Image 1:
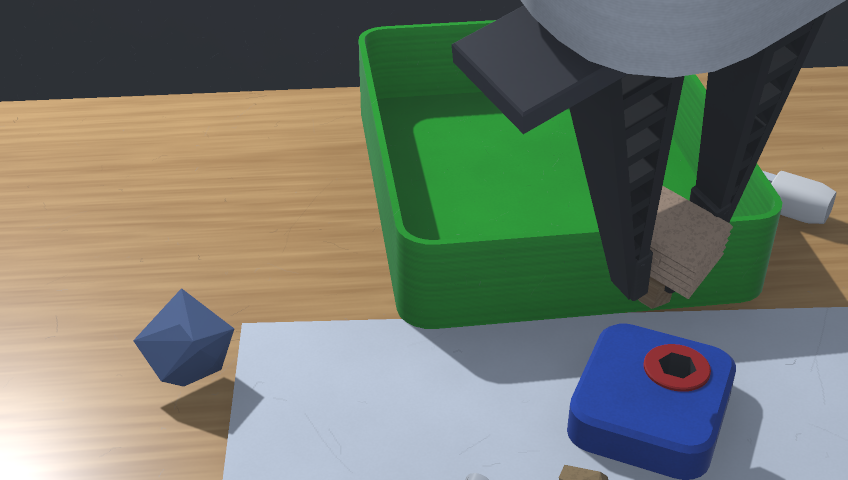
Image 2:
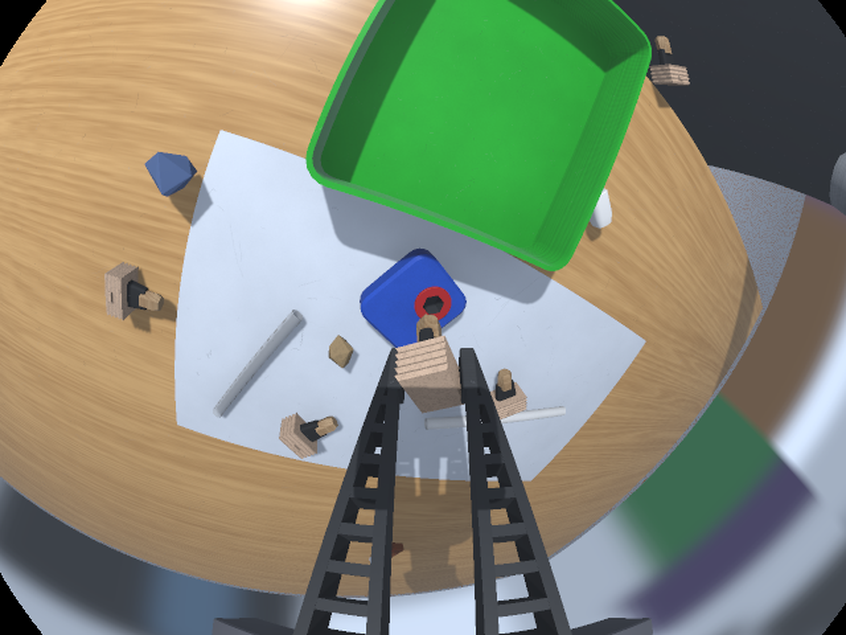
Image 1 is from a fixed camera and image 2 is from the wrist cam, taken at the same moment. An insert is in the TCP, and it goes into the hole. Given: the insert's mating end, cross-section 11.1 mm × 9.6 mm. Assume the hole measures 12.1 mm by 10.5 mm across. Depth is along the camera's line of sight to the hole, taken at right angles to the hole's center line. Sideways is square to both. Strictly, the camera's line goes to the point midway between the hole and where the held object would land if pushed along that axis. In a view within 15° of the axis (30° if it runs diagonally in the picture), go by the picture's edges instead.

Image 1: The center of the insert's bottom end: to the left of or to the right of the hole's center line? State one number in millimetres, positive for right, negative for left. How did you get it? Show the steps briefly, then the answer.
Leading end at (652, 297), hole at (677, 365)
Gap along the axis ≈ 26.9 mm
Pushed straight in, it lands at (641, 363)
Its miss has a component of 35.8 px left
Scale that way ≈ 3.29 px/mm
Offset = 35.8 / 3.29 = 10.9 mm
Final answer: -10.9
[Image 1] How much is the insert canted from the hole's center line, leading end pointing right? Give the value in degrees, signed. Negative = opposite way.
-3
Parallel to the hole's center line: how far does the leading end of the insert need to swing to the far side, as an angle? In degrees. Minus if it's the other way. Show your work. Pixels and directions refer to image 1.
If it were straight, the insert would be seen about 52° from end-on
It's seen about 33° from end-on
Its tail end leans 52 - 33 = 19° to the near side, so its leading end points to the far side
Final answer: -19
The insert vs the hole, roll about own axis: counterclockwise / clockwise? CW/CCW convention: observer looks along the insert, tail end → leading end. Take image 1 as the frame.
Clockwise
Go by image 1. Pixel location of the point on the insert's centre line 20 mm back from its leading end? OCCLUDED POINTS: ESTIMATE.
(662, 259)
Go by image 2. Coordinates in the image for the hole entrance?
(433, 305)
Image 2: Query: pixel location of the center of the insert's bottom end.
(428, 320)
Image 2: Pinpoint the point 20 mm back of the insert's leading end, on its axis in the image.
(430, 355)
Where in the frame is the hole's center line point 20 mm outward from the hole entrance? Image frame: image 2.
(443, 323)
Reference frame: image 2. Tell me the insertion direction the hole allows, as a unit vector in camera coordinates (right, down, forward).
[-0.25, -0.47, 0.85]
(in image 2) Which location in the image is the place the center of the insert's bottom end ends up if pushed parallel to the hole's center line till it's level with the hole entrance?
(416, 296)
